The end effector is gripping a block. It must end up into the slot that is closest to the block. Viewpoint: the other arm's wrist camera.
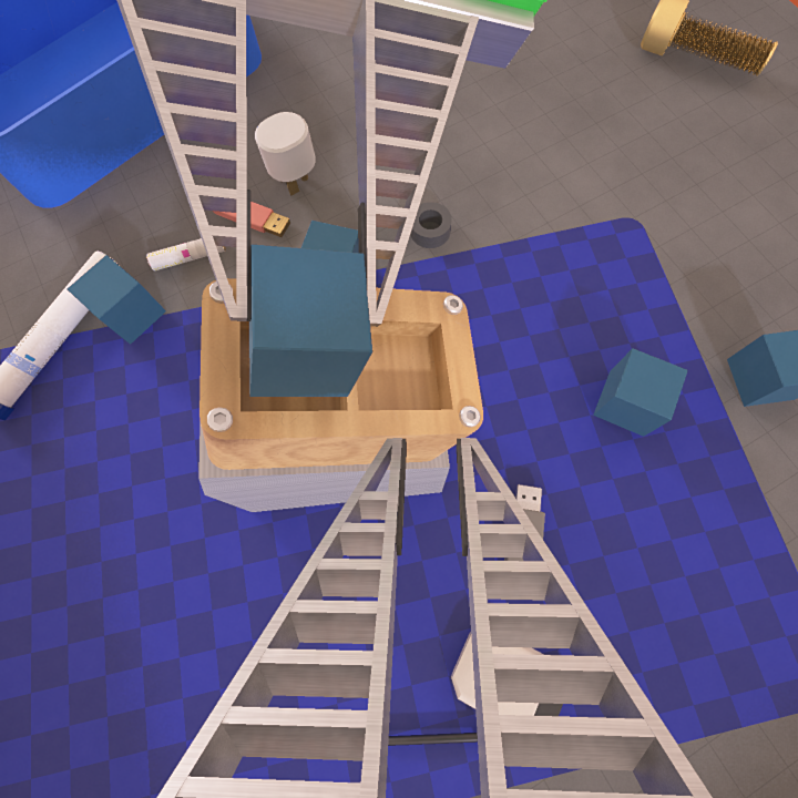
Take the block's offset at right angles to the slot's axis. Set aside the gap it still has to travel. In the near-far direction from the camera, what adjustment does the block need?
Move it nearer the camera.
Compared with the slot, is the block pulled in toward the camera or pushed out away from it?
Pushed out
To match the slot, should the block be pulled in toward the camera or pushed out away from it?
Pulled in
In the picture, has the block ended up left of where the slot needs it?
No
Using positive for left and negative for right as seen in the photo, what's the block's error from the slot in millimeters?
-1 mm
